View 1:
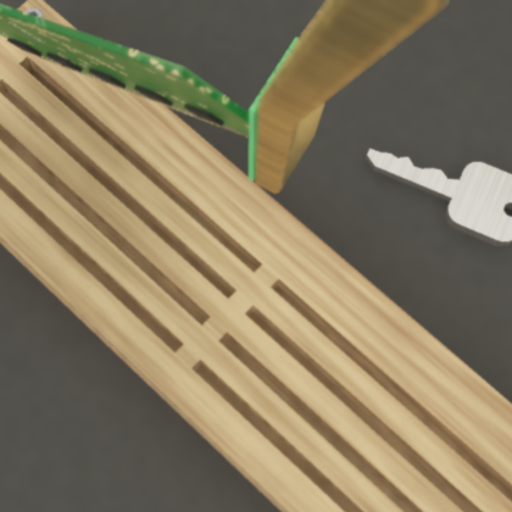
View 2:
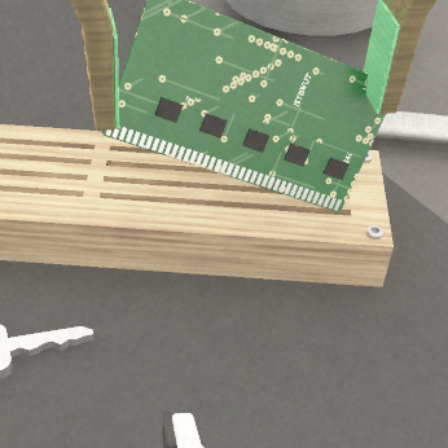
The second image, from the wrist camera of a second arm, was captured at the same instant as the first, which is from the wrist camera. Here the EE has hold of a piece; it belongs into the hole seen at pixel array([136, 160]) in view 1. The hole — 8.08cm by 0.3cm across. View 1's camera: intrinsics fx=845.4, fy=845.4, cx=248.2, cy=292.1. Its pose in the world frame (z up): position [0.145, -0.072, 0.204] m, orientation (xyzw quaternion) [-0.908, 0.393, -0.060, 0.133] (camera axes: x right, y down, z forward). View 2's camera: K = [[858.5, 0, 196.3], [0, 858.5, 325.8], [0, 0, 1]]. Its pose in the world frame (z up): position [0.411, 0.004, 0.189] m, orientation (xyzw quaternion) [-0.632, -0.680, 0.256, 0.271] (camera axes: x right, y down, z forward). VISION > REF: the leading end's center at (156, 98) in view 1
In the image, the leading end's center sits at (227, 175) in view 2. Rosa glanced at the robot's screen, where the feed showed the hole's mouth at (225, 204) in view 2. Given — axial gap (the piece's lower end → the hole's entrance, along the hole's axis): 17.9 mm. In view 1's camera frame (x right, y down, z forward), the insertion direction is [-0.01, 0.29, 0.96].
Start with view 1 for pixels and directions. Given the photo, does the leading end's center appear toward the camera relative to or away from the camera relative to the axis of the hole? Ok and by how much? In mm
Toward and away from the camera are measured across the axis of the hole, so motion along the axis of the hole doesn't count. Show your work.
View 1: leading end at (156, 98), hole at (136, 160)
View 2: leading end at (227, 175), hole at (225, 204)
Let g be the gap along the axis, d the offset away from view 1's camera, and s the offset to the right in view 1
s ≈ 7.8 mm
In view 1 it looks 12.0 mm out along the axis: 0.45 g + 0.89 d - 0.04 s = 12.0
In view 2 it looks 8.4 mm out along the axis: 0.79 g - 0.32 d - 0.52 s = 8.4
Solving: g = 17.7 mm, d = 4.9 mm
Answer: 4.9 mm away
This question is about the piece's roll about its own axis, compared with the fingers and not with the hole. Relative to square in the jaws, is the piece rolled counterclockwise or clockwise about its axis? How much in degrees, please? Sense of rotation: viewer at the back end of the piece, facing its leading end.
4 deg counterclockwise
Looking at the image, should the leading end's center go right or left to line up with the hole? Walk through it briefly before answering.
Leading end at (156, 98), hole at (136, 160)
Gap along the axis ≈ 17.9 mm
Pushed straight in, it lands at (163, 136)
Its miss has a component of 32.3 px right
Scale that way ≈ 4.12 px/mm
Offset = 32.3 / 4.12 = 7.8 mm
Answer: Left
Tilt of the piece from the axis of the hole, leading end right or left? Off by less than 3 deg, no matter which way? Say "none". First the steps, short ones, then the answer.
Leading end at (156, 98)
30 mm back along its center line: (66, 42)
If it were straight, that would be at (140, 18)
The difference has a component of 78.4 px left
At about 5.23 px/mm, that's 78.4 / 5.23 = 15.0 mm
Its back end leans asin(15.0 / 30) = 30° that way, so its leading end points right
Answer: Right
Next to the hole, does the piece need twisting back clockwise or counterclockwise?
clockwise
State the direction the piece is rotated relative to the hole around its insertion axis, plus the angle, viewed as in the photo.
counterclockwise, 13°
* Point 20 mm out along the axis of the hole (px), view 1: (125, 120)
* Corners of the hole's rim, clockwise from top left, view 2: (101, 192), (349, 209), (349, 215), (100, 198)
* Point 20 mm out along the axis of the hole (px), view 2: (229, 151)
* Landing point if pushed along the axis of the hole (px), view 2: (223, 222)
